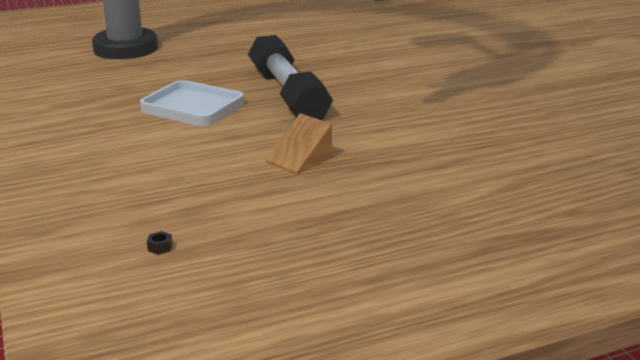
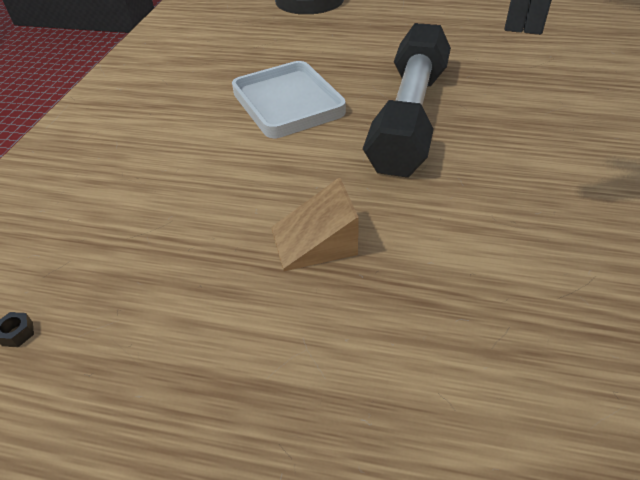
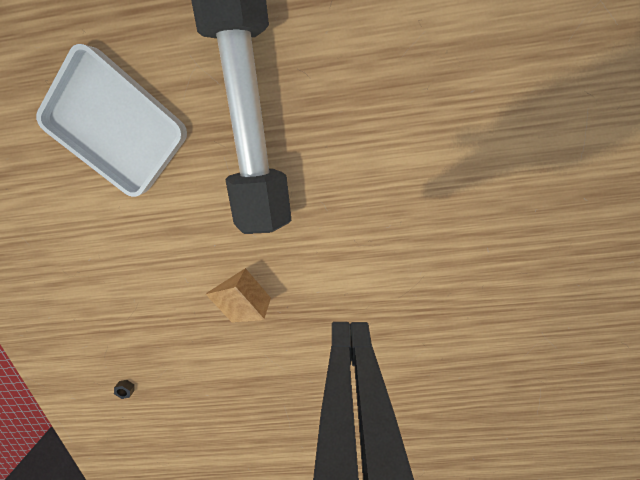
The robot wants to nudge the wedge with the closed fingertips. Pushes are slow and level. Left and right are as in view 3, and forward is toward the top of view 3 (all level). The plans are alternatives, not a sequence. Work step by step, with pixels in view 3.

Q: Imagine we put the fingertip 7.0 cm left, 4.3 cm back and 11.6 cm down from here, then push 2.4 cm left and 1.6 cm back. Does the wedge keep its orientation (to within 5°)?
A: Center of mass: (241, 298)
Path: (268, 287) to (245, 301)
The line of the push goes through the center of mass.
That leaves almost no lever to turn it.
Answer: Yes

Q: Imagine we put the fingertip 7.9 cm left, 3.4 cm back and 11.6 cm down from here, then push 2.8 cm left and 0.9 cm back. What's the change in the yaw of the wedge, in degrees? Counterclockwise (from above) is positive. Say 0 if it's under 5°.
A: Center of mass: (241, 298)
Path: (258, 279) to (229, 286)
Looking along the push, its line passes 2.2 cm right of the center of mass.
Pushing on the right turns it counterclockwise.
Answer: 37
